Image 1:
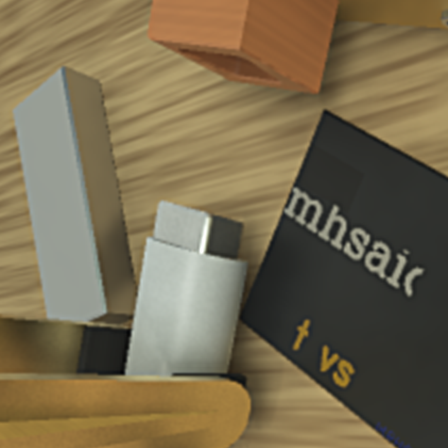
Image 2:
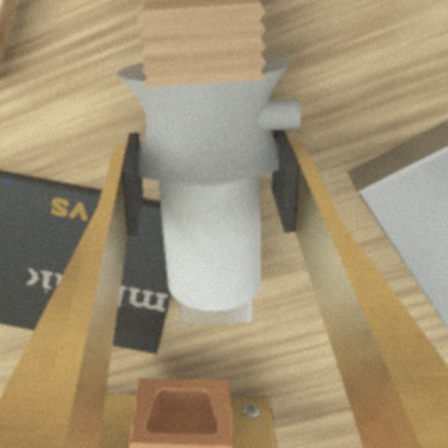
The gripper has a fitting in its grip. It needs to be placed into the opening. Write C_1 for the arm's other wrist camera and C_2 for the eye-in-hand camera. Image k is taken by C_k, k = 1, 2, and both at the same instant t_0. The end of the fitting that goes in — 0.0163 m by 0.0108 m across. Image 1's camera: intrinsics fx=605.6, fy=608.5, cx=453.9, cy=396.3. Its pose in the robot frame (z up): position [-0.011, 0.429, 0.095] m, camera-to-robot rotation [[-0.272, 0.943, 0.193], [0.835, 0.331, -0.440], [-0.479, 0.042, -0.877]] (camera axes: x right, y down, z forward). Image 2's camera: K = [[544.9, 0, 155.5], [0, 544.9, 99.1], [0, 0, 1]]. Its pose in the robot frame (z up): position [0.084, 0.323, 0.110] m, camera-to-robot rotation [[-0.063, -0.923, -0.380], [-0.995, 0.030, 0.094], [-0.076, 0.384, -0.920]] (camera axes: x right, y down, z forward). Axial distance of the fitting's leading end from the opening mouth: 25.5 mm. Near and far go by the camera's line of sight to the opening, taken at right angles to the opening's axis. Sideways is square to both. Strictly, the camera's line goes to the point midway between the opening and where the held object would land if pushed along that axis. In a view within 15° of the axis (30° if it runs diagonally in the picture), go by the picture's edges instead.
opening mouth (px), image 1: (234, 67)
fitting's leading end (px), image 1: (205, 212)
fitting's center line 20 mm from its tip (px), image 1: (188, 310)
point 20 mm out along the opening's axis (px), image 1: (212, 183)
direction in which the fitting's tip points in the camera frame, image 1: [0.25, -0.95, -0.19]
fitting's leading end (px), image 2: (215, 306)
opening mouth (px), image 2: (182, 409)
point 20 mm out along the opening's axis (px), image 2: (178, 347)
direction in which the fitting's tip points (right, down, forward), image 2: [0.08, 0.92, 0.38]
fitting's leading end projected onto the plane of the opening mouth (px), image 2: (217, 386)
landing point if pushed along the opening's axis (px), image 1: (231, 78)
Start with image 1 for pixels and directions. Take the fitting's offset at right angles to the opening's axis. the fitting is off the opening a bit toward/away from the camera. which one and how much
away, 10.9 mm
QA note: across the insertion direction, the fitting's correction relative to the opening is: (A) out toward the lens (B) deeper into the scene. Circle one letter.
A
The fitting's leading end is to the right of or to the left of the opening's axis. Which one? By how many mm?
0.2 mm left
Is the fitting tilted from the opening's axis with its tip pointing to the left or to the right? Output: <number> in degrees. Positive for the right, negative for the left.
-1
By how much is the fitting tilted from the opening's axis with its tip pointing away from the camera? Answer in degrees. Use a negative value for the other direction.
1
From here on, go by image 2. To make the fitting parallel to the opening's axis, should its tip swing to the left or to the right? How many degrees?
1 degree left
